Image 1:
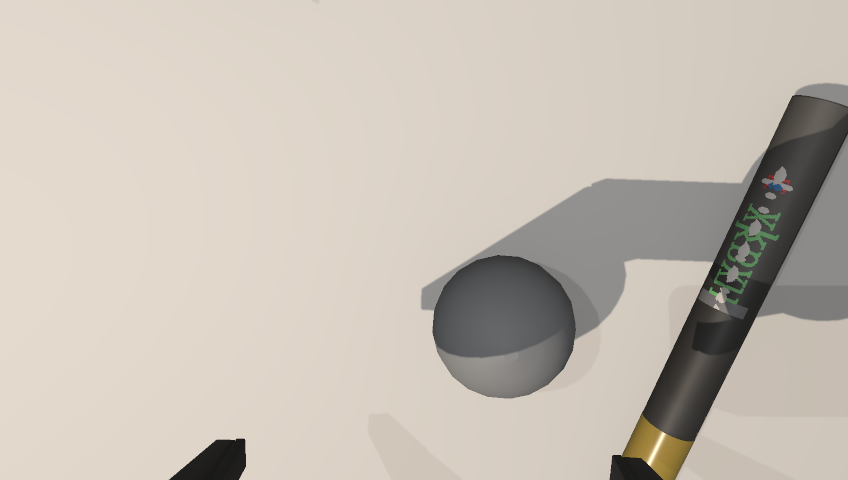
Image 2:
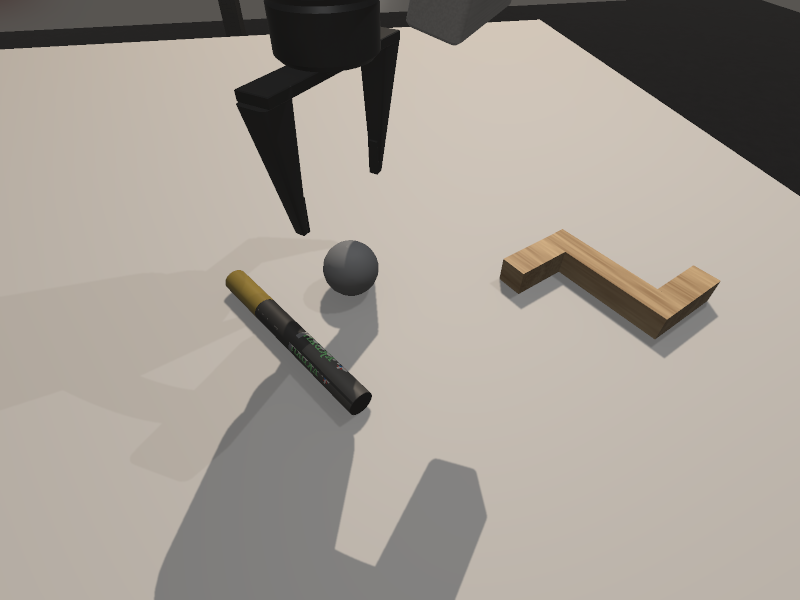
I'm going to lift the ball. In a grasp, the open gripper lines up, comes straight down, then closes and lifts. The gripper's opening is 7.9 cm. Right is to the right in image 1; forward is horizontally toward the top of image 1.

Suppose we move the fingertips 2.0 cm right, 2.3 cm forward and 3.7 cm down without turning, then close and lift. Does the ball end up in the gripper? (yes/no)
yes

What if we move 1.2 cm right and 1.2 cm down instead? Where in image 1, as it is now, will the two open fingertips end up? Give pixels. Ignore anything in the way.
(313, 423) and (647, 437)

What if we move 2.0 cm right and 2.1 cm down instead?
(352, 406) and (669, 419)

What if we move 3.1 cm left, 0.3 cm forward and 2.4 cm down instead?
(155, 385) and (461, 398)

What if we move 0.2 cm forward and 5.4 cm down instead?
(301, 344) and (561, 355)

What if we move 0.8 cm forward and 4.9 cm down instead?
(296, 334) and (565, 345)
